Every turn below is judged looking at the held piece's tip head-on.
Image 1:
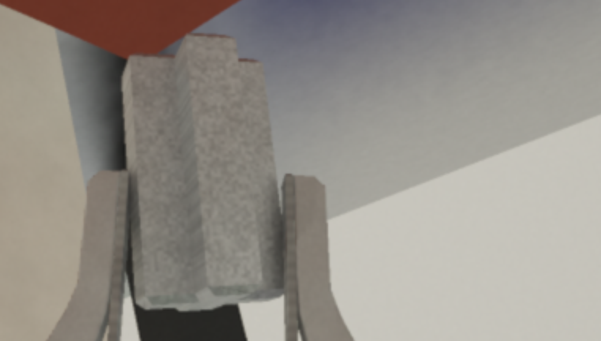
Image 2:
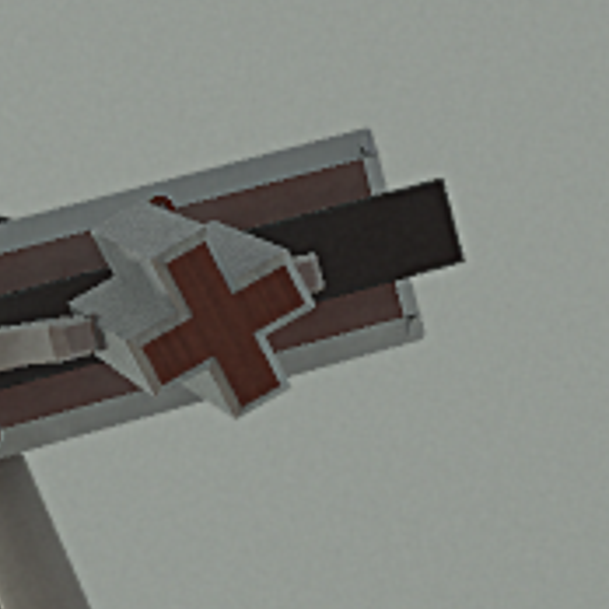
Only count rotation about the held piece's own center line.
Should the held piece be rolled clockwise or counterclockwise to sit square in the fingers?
clockwise
